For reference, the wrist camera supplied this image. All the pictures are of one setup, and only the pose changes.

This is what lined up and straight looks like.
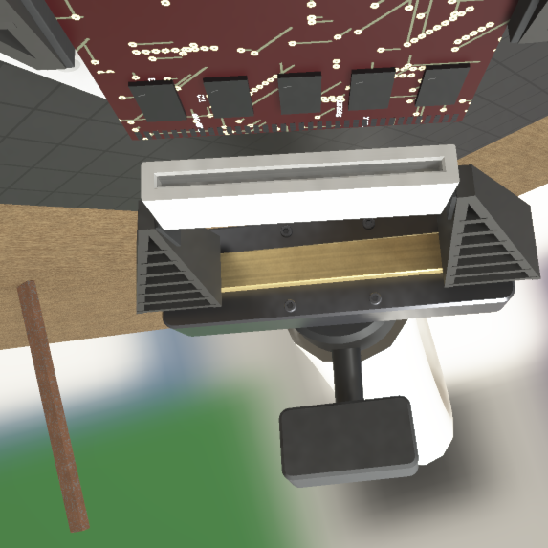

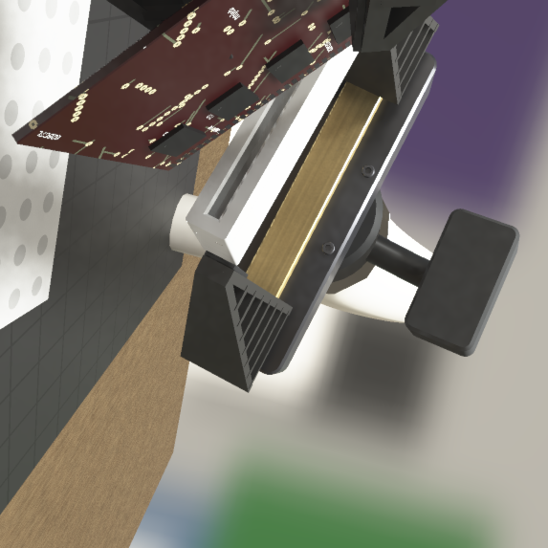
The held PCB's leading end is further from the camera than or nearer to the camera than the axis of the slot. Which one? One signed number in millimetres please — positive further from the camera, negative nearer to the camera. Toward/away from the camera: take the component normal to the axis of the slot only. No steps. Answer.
-5.5
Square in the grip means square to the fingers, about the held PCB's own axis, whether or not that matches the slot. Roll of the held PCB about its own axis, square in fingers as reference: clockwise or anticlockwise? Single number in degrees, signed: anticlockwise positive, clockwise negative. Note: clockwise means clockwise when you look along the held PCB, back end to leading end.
29
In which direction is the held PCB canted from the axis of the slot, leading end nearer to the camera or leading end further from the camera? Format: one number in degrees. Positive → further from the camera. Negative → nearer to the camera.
19
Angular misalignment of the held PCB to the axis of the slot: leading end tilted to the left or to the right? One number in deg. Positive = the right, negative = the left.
10
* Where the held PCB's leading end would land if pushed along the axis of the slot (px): (299, 106)
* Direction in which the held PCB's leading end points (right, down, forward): [0.15, -0.11, 0.98]

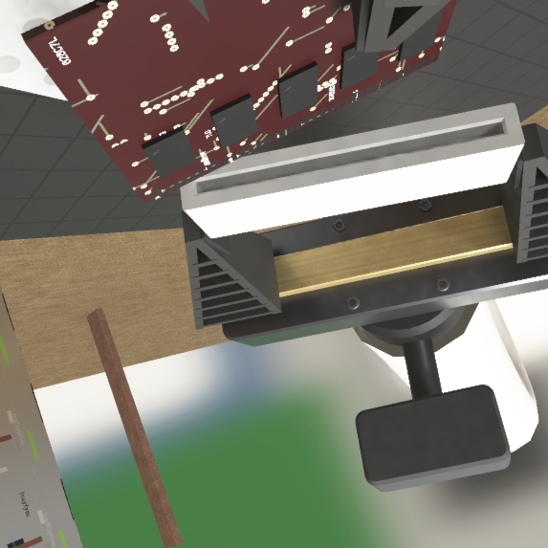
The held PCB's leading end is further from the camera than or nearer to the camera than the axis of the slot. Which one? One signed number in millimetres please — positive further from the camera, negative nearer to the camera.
4.3
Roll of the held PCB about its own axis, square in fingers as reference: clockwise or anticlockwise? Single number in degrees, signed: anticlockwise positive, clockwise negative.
25
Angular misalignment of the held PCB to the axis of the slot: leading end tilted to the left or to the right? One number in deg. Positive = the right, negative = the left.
-7
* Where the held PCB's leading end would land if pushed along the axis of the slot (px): (301, 152)
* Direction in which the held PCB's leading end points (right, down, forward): [0.01, 0.22, 0.98]

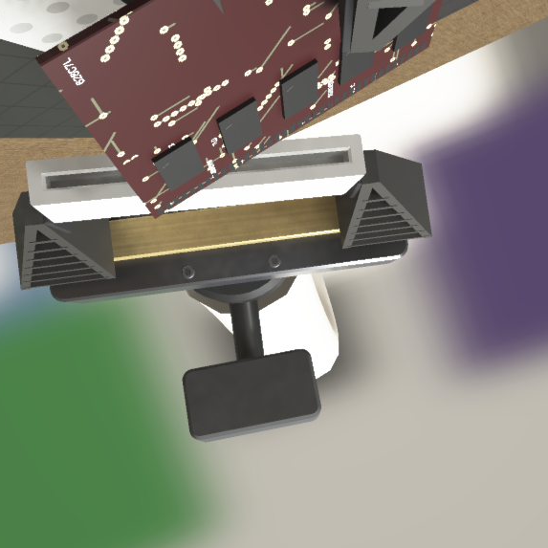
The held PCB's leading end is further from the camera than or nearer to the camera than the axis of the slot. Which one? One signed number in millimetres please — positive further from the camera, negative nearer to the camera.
9.6
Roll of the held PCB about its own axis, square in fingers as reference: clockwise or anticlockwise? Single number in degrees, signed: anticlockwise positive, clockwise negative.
31
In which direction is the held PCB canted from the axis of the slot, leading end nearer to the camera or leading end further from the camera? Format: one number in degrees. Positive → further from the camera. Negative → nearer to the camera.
-6
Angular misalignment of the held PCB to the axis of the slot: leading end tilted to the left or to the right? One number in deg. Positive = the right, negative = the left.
12
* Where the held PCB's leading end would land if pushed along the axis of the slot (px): (281, 153)
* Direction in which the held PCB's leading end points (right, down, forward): [0.01, 0.22, 0.98]

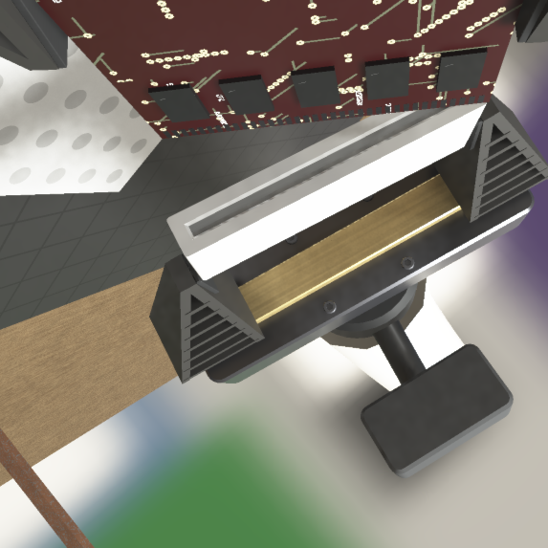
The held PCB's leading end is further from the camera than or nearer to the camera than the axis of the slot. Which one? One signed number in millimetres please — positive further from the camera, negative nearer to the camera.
4.2
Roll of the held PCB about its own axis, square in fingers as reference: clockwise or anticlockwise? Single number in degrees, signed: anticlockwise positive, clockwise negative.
0
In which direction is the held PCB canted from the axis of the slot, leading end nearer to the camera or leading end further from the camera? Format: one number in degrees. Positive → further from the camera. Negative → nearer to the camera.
4
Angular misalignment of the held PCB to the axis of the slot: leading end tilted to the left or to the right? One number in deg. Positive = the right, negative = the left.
7
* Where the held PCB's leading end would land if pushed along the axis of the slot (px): (320, 143)
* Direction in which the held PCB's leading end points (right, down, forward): [0.12, 0.16, 0.98]

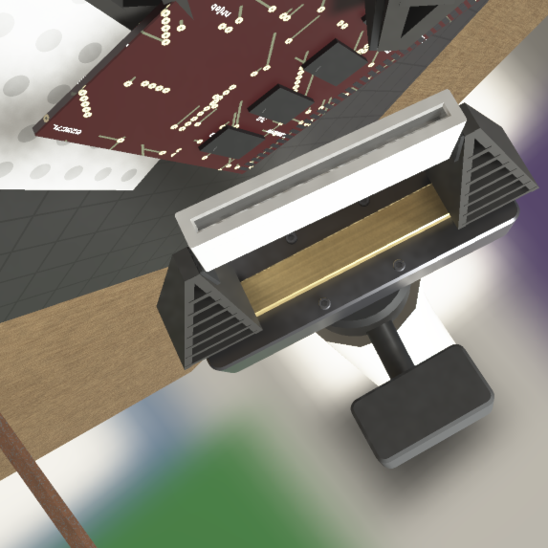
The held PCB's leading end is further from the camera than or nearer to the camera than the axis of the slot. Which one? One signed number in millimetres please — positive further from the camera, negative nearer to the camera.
5.2
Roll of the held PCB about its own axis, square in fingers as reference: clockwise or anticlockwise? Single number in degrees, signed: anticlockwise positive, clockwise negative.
25
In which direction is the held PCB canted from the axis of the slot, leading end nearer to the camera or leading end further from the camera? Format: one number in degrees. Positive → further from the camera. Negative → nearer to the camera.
19
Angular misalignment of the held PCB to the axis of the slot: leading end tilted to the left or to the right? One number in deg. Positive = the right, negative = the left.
26
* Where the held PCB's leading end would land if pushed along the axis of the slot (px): (354, 150)
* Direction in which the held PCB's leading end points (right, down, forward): [0.48, -0.05, 0.88]

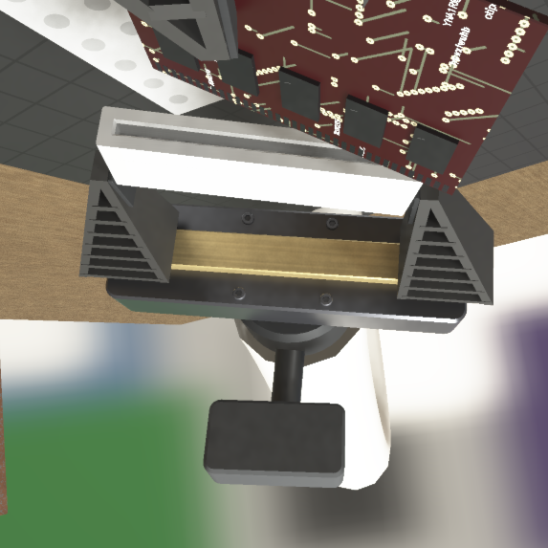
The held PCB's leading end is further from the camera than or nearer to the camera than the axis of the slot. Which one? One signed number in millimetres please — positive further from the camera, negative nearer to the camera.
-4.9
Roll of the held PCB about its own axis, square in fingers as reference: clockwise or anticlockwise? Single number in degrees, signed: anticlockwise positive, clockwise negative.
-28
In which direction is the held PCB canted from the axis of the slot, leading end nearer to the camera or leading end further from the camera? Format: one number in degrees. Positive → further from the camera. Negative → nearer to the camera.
2
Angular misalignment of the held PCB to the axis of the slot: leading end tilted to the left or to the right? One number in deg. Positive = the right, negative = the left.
5
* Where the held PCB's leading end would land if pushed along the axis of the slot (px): (295, 165)
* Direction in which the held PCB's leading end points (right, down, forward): [0.01, 0.22, 0.98]
